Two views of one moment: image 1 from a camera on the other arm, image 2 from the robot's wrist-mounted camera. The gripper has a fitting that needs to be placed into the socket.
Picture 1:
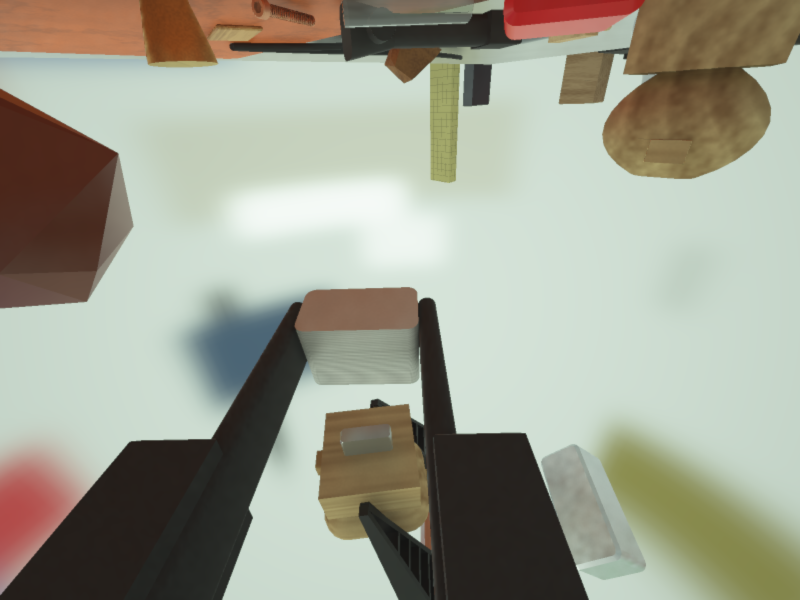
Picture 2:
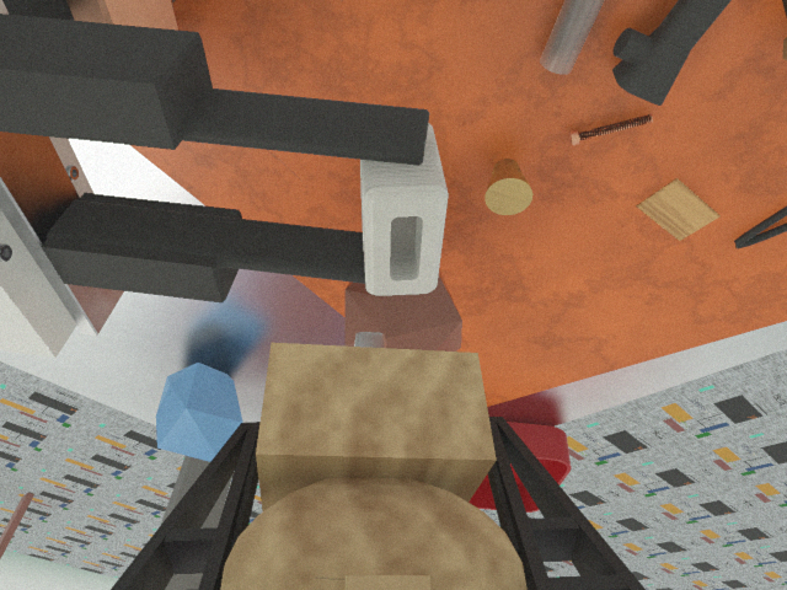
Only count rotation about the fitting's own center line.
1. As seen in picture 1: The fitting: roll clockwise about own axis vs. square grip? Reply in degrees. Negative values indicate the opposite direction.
-7
